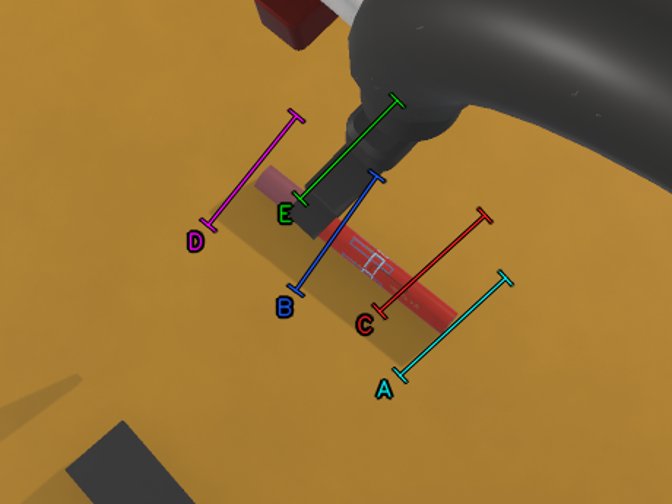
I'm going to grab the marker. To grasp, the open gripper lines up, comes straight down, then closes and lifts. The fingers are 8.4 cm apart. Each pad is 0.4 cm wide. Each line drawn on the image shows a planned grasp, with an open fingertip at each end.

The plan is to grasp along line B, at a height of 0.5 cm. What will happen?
It's held firmly, and lifts cleanly.
